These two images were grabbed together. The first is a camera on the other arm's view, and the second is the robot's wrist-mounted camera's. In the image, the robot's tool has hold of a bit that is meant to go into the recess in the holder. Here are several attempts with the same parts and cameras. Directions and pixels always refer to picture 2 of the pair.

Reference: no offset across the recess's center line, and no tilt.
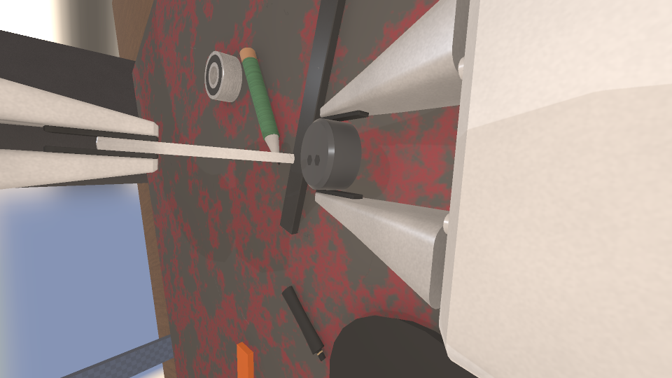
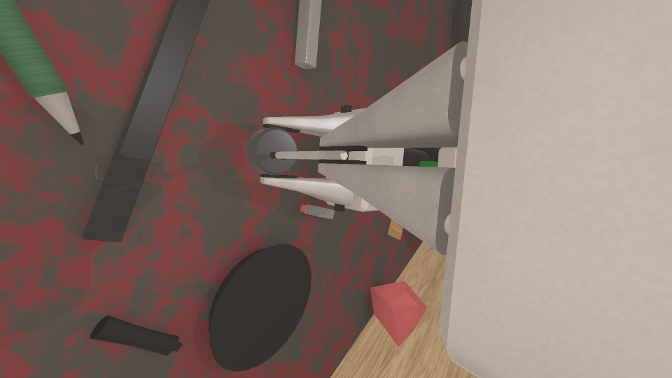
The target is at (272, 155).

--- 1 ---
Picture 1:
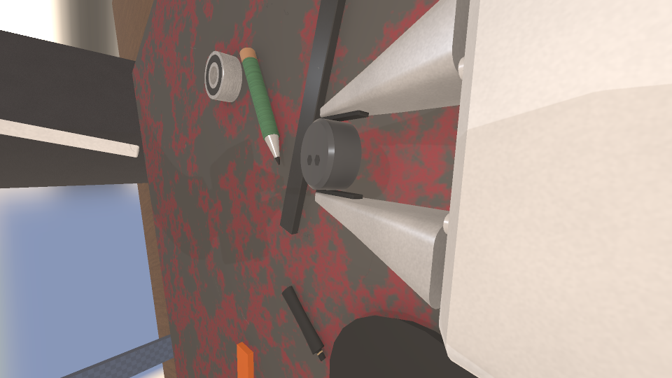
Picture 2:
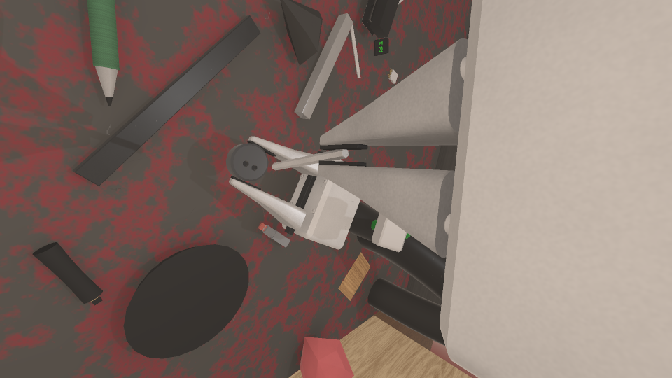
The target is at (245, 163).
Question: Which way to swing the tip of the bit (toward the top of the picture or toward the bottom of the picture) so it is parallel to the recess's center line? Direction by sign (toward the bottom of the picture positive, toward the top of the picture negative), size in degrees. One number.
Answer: -7

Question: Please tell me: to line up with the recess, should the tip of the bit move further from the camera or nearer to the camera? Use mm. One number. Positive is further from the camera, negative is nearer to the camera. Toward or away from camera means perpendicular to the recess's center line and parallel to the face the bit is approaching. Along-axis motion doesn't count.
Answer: 2.8

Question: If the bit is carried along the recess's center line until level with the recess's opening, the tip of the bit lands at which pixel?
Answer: (242, 164)

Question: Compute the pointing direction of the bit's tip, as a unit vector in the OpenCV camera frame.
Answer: [-0.64, 0.03, 0.77]

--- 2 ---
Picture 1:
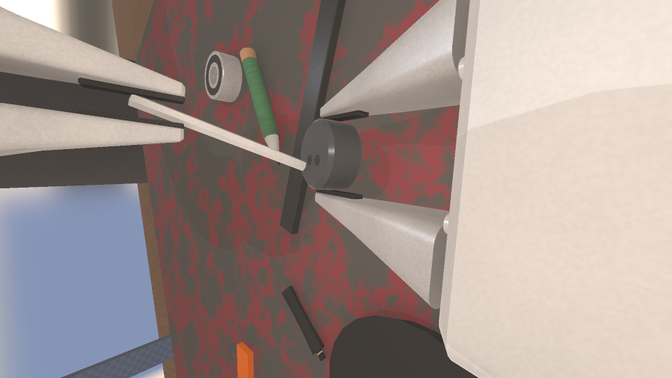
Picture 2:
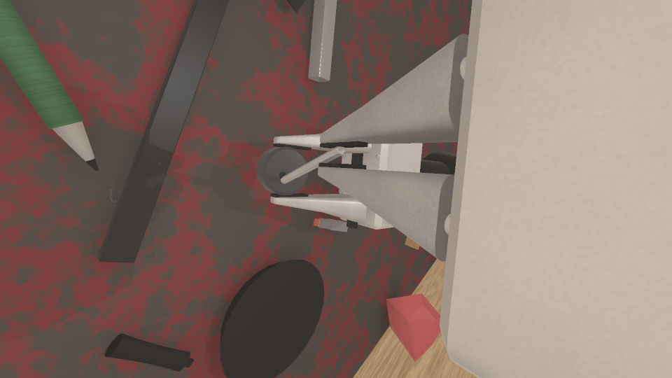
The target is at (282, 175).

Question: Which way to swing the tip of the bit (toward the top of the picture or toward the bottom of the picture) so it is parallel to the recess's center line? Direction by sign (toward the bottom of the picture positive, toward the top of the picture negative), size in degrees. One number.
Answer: -16

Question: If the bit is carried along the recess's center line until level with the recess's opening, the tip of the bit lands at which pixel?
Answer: (282, 180)

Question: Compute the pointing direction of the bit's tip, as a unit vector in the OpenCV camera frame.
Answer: [-0.54, 0.18, 0.82]

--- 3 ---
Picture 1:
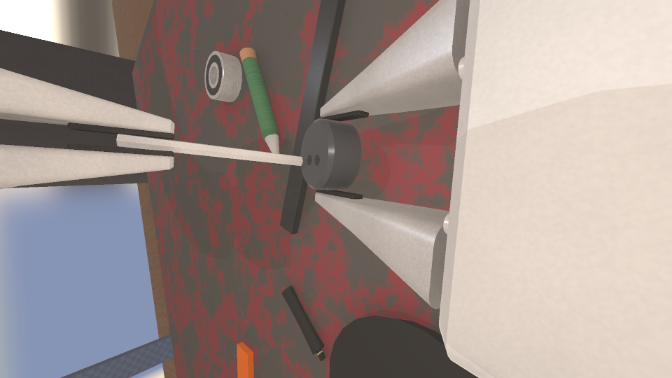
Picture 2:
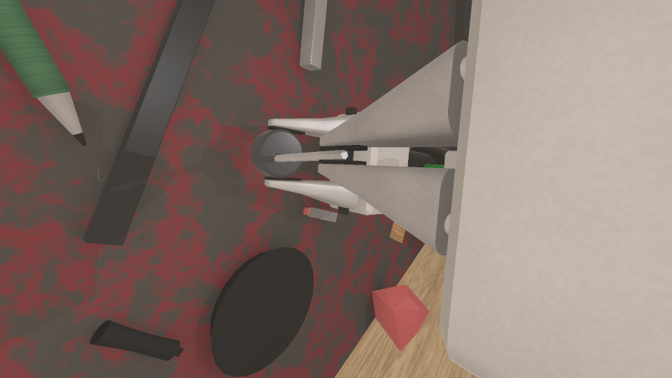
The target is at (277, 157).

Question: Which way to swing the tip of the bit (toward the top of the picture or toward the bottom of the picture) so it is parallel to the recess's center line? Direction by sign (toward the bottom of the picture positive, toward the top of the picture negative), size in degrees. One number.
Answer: -2

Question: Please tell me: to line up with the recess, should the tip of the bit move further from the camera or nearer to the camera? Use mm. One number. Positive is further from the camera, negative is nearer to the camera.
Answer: 2.1

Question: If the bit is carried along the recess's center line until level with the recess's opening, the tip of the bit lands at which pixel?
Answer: (275, 158)

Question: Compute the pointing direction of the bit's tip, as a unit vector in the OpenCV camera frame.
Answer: [-0.62, -0.06, 0.78]

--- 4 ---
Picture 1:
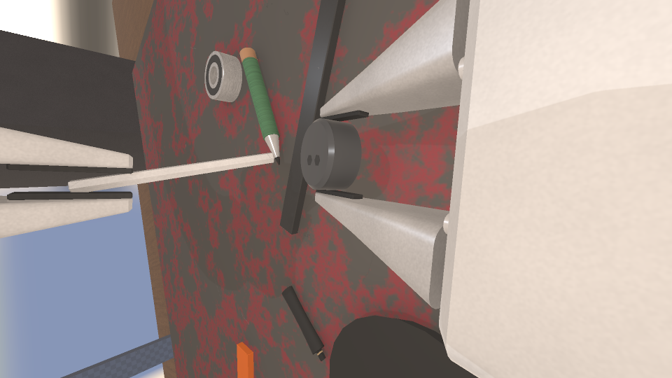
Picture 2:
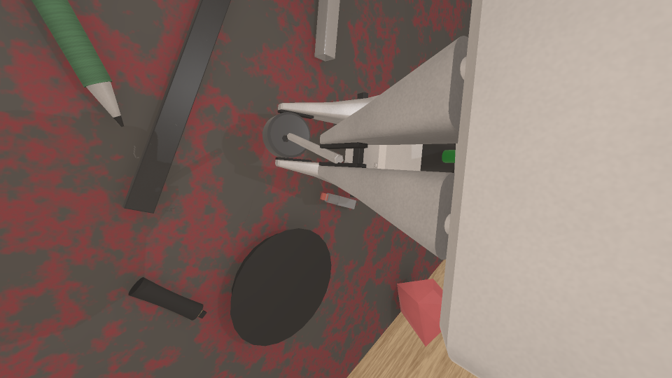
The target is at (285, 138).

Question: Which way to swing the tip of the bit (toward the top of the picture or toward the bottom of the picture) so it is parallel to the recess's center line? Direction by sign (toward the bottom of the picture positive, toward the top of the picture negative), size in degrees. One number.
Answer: 12

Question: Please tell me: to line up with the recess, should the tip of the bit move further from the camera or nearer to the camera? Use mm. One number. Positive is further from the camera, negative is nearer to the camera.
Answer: 2.5

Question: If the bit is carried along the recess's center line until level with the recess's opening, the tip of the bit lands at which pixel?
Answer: (282, 138)

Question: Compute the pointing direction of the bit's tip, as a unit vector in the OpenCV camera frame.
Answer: [-0.46, -0.31, 0.83]

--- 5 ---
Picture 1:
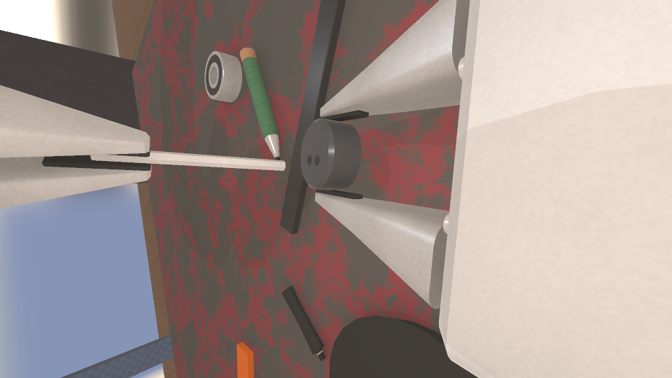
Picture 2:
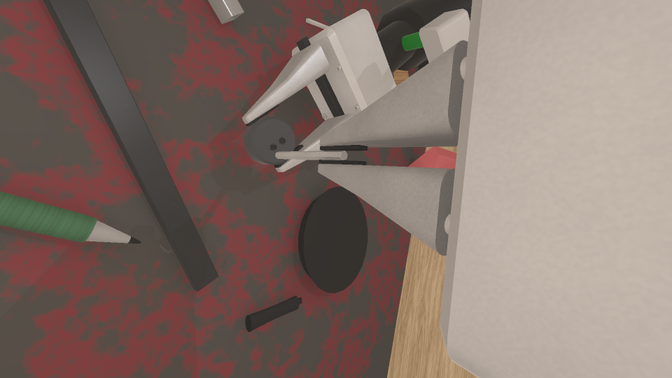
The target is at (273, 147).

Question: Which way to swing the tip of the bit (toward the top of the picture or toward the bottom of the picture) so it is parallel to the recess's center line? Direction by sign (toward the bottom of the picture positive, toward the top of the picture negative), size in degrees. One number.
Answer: 0

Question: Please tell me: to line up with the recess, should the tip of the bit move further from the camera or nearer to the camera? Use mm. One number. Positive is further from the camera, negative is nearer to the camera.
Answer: 2.0

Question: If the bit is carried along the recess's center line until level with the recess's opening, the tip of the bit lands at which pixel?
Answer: (271, 155)

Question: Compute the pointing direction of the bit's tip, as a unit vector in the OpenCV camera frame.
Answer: [-0.61, -0.10, 0.79]
